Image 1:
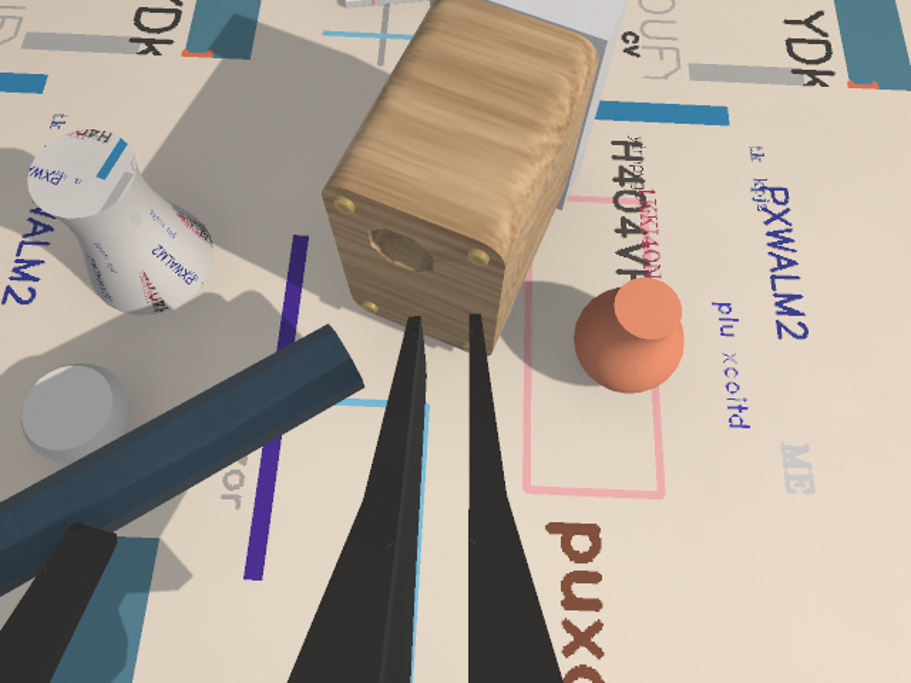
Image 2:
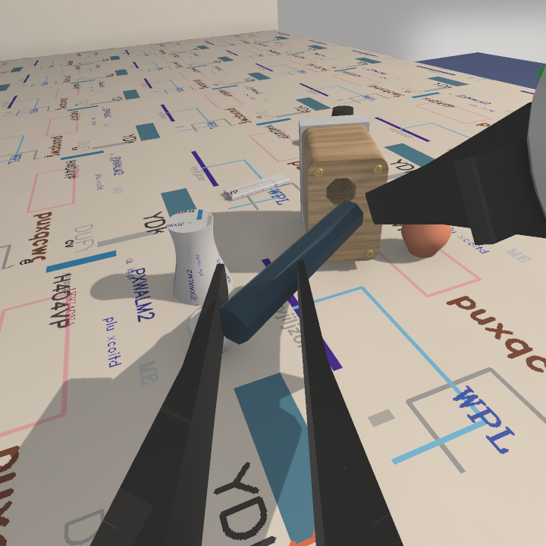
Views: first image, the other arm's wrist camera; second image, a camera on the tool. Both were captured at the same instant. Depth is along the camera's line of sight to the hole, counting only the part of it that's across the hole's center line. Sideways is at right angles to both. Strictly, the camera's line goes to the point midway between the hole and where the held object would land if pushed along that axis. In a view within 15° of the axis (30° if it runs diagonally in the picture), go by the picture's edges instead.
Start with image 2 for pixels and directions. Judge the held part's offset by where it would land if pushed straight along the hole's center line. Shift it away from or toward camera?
Away
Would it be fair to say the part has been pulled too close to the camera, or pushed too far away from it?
pulled
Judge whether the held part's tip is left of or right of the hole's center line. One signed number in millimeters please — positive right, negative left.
0
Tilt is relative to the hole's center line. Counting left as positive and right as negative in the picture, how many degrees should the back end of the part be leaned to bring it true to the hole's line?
-32.4°
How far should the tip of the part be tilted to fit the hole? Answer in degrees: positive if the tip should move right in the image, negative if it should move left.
-32.4°
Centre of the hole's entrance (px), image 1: (401, 251)
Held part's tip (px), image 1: (346, 355)
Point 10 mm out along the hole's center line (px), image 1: (380, 290)
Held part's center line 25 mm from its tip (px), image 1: (231, 420)
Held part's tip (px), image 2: (349, 214)
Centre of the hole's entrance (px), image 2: (341, 192)
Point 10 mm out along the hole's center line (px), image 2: (343, 200)
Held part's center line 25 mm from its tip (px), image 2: (322, 239)
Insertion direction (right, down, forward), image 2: [0.00, -0.59, 0.80]
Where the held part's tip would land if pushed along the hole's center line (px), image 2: (341, 190)
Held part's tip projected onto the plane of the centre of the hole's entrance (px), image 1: (402, 249)
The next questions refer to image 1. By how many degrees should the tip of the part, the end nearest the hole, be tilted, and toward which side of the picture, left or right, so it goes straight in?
33.2° to the left
